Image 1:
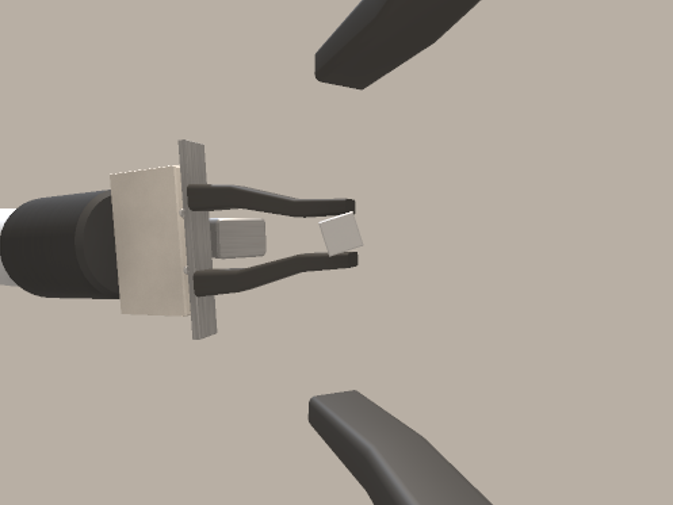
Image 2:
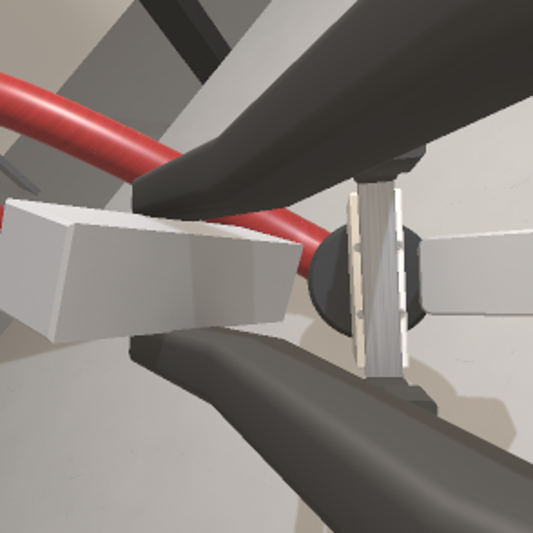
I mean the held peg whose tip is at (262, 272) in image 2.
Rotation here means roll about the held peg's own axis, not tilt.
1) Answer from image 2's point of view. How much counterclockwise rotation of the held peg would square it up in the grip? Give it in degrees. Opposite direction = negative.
15.1
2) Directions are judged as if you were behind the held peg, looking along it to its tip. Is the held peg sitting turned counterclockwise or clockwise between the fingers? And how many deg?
clockwise, 15.1 deg
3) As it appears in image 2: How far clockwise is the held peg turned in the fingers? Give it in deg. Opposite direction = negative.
15.1
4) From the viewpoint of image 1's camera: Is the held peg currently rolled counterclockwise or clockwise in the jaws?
counterclockwise
